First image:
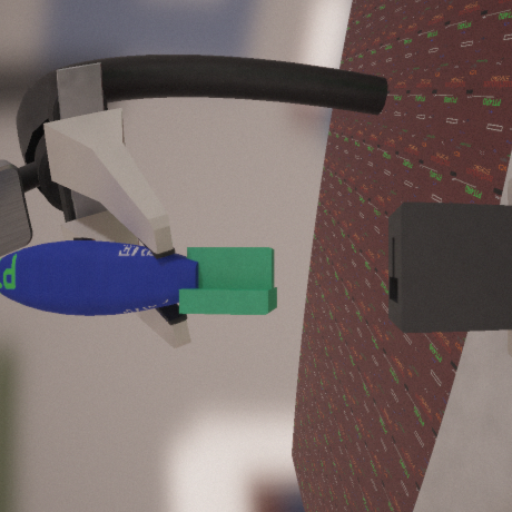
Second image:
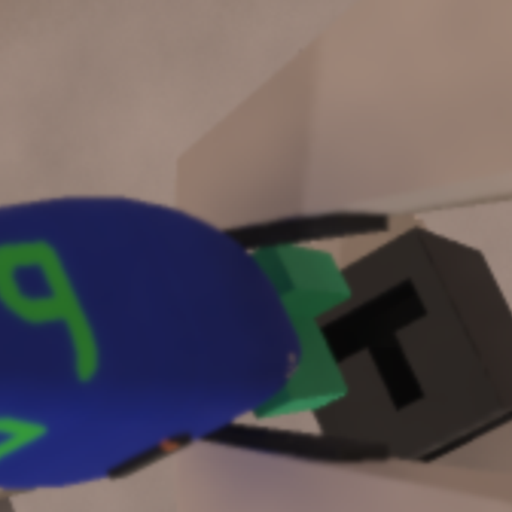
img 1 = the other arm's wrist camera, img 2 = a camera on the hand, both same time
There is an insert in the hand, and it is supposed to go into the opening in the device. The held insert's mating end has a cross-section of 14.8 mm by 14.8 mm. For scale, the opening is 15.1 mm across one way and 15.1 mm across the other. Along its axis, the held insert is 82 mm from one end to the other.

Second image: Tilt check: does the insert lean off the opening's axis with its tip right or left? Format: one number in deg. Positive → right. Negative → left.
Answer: 0
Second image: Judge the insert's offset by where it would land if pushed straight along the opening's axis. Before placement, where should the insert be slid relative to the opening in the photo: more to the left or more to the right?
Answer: It should be slid more to the right.
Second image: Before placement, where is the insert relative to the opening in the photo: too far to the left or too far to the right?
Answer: It's too far to the left.
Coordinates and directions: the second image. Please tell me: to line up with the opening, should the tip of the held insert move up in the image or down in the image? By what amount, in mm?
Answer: down, 1.7 mm
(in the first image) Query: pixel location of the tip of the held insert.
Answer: [272, 279]
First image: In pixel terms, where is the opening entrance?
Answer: [393, 268]
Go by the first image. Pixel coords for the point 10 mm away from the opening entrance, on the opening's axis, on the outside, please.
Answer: [350, 268]
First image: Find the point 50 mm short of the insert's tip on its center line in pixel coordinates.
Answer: [85, 277]
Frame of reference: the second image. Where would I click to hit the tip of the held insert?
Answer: [306, 341]
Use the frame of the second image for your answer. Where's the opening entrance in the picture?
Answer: [387, 353]
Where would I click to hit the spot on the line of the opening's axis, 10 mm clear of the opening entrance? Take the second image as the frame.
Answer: [367, 354]
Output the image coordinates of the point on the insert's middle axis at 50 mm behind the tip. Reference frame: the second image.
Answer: [103, 344]
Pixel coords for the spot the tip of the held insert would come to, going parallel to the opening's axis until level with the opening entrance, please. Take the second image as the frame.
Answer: [370, 341]
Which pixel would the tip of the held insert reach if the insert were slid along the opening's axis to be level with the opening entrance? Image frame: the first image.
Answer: [394, 279]
